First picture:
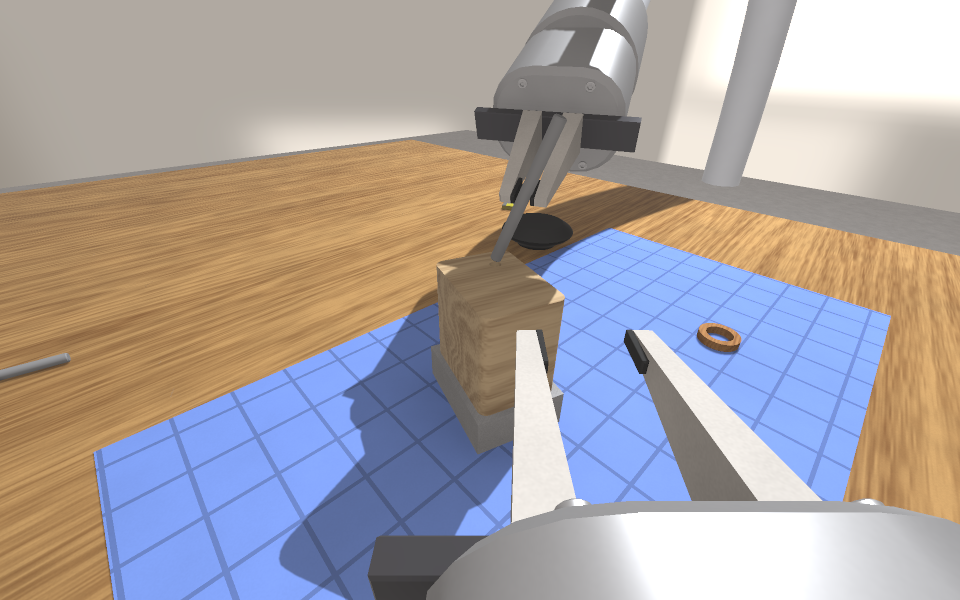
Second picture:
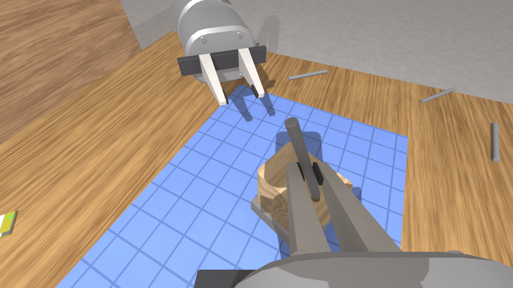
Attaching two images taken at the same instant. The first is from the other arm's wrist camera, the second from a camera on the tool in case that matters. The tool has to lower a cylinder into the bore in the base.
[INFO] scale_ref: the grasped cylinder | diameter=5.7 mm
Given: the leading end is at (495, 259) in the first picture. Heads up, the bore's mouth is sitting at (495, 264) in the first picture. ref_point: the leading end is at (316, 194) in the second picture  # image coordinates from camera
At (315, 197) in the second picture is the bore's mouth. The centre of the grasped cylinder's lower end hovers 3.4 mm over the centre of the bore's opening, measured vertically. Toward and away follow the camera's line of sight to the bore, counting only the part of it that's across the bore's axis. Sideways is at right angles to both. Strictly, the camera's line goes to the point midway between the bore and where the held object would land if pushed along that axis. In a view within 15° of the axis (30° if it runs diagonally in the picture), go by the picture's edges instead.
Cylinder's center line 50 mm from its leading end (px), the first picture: (537, 167)
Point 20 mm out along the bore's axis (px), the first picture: (496, 226)
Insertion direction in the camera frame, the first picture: [-0.03, 0.86, 0.51]
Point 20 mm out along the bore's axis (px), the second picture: (323, 184)
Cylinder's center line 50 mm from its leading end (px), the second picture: (301, 151)
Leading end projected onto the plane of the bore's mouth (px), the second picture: (314, 196)
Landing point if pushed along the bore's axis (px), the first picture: (495, 265)
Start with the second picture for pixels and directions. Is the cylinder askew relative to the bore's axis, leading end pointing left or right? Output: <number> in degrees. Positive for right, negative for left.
+17.8
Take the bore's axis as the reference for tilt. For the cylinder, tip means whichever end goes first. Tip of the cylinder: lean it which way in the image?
Left
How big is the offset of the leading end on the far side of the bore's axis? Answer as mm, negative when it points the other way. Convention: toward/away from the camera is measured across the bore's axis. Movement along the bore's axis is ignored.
+0.7
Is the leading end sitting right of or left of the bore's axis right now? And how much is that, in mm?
Left, 0.8 mm
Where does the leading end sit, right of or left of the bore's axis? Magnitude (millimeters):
Left, 0.8 mm
